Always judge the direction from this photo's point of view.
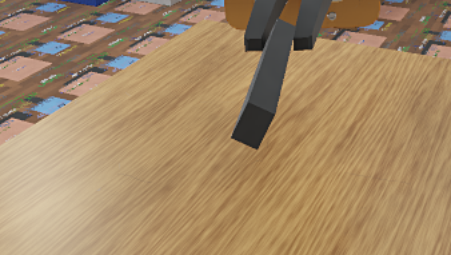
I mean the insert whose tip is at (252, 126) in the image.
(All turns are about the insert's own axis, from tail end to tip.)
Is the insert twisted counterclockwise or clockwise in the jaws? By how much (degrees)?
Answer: 28° clockwise
